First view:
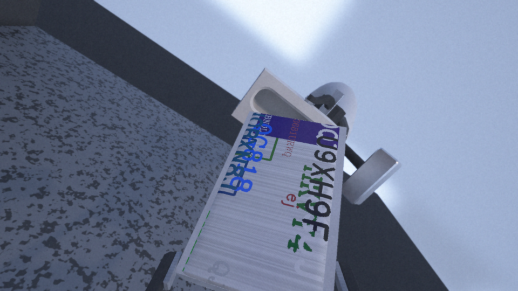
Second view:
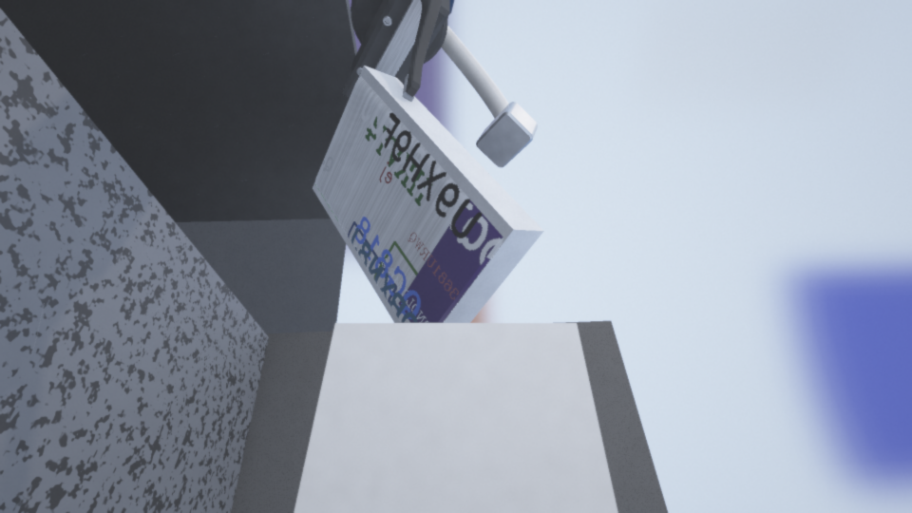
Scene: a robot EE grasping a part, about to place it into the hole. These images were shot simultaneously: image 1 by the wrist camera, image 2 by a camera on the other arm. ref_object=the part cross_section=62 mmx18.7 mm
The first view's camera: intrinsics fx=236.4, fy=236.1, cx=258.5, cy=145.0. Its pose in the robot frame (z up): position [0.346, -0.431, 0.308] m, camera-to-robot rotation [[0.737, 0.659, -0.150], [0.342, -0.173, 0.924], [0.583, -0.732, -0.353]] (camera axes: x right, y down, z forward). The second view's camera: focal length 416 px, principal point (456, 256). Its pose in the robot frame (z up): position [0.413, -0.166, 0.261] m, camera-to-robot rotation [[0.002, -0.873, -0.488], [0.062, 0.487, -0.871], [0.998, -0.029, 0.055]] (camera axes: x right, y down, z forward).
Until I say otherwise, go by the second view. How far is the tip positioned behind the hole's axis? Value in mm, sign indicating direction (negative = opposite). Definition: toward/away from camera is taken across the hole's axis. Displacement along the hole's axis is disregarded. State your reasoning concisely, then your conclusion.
The second view: tip at (475, 299), hole at (466, 416)
The first view: tip at (294, 128), hole at (286, 118)
Let g be the gap along the axis, d the offset away from the second view's camera, and s the offset to the right in the second view
s ≈ 3.6 mm
In the second view it looks 36.6 mm out along the axis: 0.94 g - 0.33 d + 0.01 s = 36.6
In the first view it looks 7.4 mm out along the axis: 0.25 g - 0.83 d - 0.5 s = 7.4
Solving: g = 39.1 mm, d = 0.7 mm
Answer: 0.7
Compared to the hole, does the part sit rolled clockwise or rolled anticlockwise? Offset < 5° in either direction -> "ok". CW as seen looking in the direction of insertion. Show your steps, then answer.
Across its tip, its midline runs from (432, 354) to (528, 231)
Matched to the hole, that would run from (470, 337) to (482, 244)
So it's rolled about 35° anticlockwise
Answer: Anticlockwise
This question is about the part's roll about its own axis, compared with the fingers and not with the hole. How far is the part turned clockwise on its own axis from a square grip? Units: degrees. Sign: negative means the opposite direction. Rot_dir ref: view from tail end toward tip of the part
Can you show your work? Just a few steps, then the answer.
Across its tip, its midline runs from (432, 354) to (528, 231)
Square in the fingers, that would run from (436, 353) to (524, 231)
So it's rolled about 4° anticlockwise
Answer: -4
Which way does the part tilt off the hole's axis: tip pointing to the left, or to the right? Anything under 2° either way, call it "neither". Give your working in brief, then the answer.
Tip at (475, 299)
50 mm back along its center line: (403, 204)
If it were straight, that would be at (471, 199)
The difference has a component of 66.4 px to the left
At about 2.48 px/mm, that's 66.4 / 2.48 = 26.8 mm
Its tail end leans asin(26.8 / 50) = 32° that way, so its tip points to the right
Answer: Right
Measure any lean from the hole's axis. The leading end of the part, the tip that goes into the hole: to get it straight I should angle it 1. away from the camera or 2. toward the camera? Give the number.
2
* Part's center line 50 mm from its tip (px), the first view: (275, 194)
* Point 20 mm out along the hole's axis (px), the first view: (288, 125)
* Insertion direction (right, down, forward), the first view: [0.03, -0.35, 0.94]
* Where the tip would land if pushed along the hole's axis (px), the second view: (479, 417)
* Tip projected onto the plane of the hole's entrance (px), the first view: (289, 114)
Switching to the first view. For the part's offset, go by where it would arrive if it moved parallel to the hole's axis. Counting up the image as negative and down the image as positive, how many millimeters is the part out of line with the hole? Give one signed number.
-3.3 mm
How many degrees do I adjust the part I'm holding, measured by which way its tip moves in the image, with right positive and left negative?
-15°
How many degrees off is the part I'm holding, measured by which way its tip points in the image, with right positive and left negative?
15°
